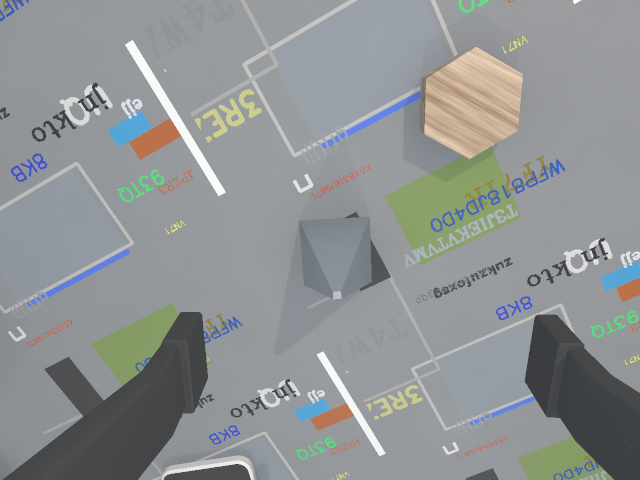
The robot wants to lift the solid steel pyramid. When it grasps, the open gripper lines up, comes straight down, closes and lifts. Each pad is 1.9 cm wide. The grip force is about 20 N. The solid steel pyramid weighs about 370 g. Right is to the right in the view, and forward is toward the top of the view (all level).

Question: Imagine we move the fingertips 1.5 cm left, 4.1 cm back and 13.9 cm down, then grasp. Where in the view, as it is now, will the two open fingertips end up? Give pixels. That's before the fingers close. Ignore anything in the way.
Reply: (243, 279) and (401, 280)

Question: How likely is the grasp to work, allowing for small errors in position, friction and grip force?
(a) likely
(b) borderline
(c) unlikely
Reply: a

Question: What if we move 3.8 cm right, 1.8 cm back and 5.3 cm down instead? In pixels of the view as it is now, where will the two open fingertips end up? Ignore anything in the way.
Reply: (336, 317) and (569, 318)

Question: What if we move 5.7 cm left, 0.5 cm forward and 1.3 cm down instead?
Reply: (31, 307) and (327, 309)

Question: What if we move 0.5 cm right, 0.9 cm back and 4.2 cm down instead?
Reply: (247, 307) and (495, 309)

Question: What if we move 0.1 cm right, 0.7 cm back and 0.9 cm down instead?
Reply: (217, 351) and (517, 354)

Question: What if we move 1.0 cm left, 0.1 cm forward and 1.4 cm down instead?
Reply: (184, 320) and (479, 322)

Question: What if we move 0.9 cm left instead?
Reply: (175, 345) and (498, 348)

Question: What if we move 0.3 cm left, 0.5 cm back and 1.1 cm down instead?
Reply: (206, 341) and (503, 344)
